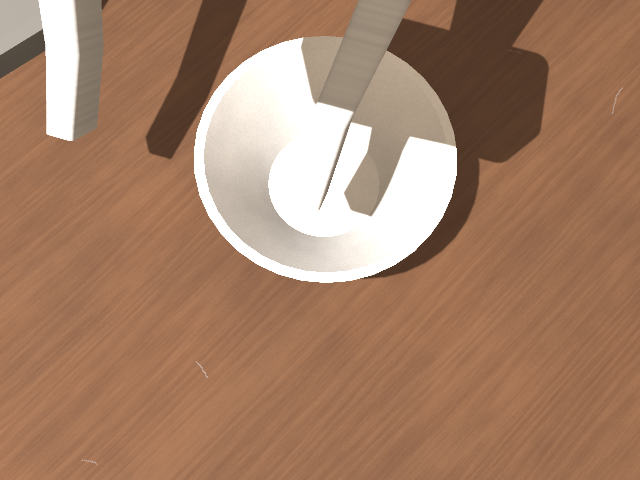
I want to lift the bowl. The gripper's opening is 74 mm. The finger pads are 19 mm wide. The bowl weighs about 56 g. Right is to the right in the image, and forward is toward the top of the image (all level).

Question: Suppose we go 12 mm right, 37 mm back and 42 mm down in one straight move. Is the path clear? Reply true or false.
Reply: false
